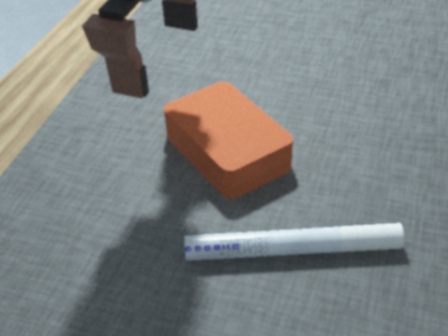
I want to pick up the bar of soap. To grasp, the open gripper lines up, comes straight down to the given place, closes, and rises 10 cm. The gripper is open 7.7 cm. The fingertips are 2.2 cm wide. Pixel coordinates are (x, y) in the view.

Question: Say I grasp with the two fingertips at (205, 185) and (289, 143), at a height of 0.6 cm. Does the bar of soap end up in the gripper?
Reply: Yes
